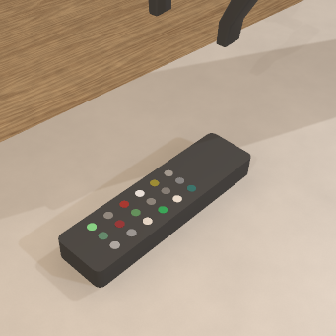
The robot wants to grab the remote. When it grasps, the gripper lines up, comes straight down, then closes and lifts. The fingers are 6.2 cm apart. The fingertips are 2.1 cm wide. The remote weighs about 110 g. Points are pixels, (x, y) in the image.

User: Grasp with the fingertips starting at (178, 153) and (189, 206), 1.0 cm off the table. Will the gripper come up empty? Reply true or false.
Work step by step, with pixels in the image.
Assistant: Way in: a finger hits the remote at (180, 209).
Answer: true
